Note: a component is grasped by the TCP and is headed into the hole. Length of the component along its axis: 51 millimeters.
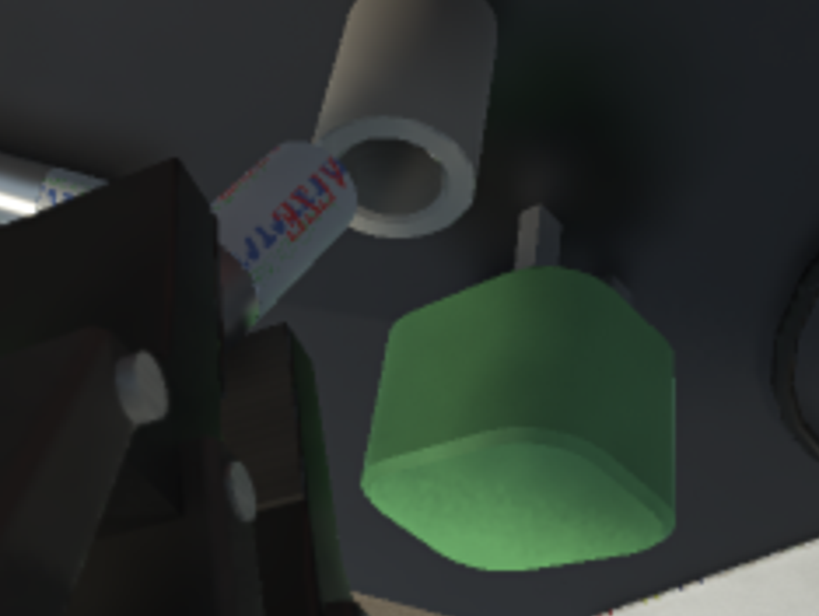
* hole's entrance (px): (388, 182)
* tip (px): (310, 187)
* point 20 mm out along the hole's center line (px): (364, 292)
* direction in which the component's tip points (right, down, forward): [0.59, -0.56, 0.58]
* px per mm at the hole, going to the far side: 5.1
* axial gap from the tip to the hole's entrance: 8 mm
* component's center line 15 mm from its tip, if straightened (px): (287, 272)
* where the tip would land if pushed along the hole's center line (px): (321, 147)

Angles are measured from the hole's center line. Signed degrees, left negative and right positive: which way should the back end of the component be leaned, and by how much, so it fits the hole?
+21°

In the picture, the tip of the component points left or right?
right

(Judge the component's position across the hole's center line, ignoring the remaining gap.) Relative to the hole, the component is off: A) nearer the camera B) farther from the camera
A

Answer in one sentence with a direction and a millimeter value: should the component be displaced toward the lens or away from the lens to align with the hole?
It should be displaced 4 mm away from the lens.

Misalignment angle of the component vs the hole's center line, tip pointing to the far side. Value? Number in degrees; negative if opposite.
8
